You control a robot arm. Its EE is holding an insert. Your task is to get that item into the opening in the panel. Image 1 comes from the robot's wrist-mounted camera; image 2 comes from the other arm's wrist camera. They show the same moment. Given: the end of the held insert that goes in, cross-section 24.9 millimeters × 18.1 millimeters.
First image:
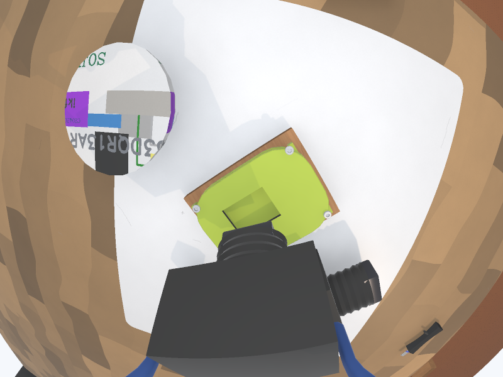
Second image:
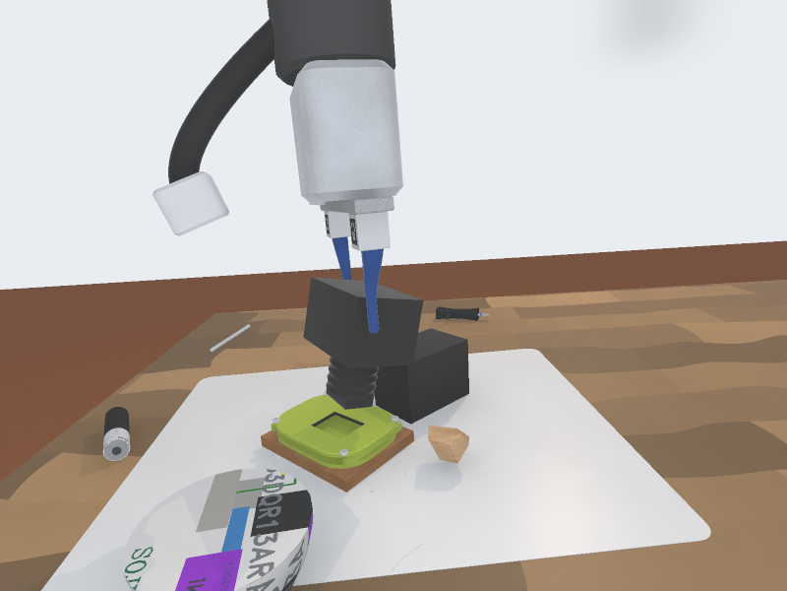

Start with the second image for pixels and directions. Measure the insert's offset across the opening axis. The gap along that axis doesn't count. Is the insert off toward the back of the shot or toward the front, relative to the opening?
Toward the back
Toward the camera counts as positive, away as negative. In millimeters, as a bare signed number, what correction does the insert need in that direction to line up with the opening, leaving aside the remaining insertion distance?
2.1
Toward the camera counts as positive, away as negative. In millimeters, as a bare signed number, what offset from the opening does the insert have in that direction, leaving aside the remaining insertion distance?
-2.1
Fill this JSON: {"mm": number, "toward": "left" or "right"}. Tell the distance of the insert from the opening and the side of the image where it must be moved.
{"mm": 7.8, "toward": "left"}
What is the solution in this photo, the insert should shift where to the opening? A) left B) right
A
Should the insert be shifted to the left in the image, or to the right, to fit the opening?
It should be shifted to the left.
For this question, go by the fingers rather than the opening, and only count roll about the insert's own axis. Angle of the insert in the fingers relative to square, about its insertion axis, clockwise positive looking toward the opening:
-18°
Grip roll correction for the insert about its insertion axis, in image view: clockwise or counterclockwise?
clockwise
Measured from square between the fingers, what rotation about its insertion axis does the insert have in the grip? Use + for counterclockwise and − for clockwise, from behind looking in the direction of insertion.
18°
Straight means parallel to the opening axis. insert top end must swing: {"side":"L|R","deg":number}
{"side":"L","deg":14}
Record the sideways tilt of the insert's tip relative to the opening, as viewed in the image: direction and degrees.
Left, 14°
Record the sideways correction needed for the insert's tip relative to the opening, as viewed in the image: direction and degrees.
Right, 14°
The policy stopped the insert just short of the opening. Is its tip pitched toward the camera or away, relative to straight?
Its tip is pitched toward the camera.
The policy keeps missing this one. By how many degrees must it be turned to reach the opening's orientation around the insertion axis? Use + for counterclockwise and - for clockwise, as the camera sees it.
16°
